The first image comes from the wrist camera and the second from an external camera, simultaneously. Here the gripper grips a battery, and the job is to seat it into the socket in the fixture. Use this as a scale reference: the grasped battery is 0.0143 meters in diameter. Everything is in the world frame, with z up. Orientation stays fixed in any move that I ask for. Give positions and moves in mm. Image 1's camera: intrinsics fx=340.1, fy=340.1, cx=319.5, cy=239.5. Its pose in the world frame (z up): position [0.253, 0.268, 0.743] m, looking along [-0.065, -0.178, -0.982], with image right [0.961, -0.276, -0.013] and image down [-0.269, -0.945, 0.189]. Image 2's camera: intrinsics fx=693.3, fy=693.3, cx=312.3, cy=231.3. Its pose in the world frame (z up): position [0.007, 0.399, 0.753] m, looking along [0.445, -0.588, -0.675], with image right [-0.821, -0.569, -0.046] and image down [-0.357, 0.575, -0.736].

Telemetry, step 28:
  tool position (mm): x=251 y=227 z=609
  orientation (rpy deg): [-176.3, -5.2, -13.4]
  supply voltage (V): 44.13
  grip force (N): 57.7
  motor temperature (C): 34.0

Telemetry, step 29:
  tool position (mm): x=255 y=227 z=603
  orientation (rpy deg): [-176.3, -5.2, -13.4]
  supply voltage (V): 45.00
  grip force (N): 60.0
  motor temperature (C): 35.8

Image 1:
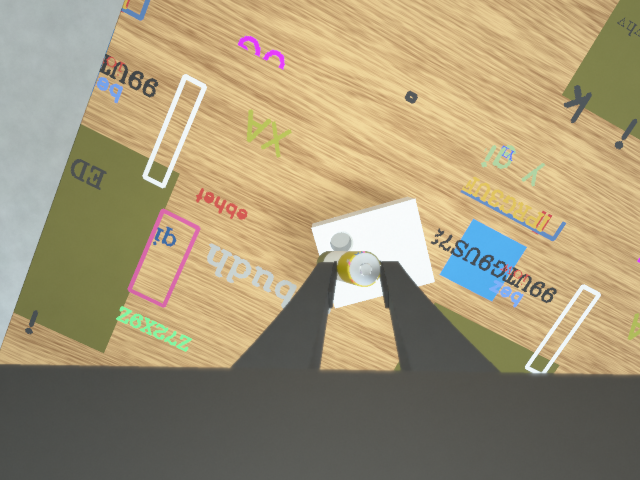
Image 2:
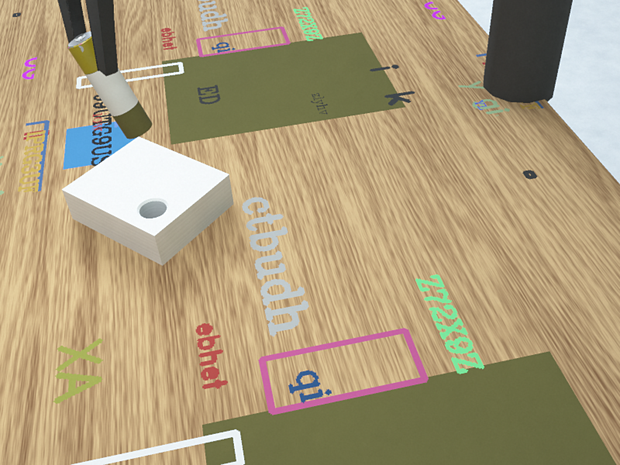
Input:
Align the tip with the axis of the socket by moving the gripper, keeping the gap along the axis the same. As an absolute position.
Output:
x=264 y=225 z=603

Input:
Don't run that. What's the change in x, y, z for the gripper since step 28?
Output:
x=4 y=0 z=-6

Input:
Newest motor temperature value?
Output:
35.8 C
